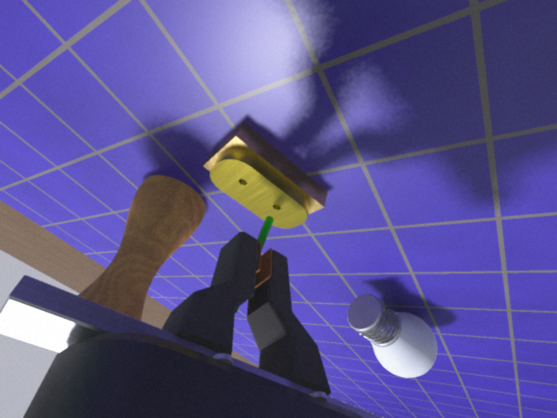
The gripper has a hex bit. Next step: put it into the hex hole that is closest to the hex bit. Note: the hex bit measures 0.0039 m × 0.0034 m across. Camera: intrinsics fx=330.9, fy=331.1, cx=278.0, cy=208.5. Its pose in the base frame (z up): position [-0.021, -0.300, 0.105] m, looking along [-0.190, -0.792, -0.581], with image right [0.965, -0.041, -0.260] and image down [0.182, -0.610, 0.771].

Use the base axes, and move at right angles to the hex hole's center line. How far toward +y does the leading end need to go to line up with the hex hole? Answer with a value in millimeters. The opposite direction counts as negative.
1.0
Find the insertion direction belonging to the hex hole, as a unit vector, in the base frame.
[0.00, 0.00, -1.00]
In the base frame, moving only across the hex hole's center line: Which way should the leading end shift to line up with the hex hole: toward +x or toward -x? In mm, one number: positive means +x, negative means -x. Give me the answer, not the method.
1.5
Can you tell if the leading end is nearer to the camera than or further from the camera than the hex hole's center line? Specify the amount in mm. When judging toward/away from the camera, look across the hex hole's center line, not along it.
Further, 1.4 mm
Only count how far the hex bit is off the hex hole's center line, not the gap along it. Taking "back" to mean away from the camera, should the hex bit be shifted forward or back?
forward
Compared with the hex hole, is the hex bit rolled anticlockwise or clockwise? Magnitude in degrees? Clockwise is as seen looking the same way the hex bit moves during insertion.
Hard to tell from this view: probably between 34° clockwise and 15° anticlockwise. I'd look again from closer, or from another side.
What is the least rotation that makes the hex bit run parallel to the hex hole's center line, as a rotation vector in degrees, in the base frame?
[5, 1, 0]
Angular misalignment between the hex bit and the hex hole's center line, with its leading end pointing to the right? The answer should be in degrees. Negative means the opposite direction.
3
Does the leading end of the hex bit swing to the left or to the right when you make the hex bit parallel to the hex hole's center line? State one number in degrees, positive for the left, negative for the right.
3
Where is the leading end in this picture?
(270, 218)
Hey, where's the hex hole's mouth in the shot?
(276, 207)
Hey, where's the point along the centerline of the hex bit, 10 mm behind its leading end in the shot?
(263, 234)
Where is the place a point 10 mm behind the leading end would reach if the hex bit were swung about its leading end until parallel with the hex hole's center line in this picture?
(264, 235)
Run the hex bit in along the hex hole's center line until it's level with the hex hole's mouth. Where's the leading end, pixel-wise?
(273, 207)
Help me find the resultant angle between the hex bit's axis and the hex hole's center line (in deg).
5°
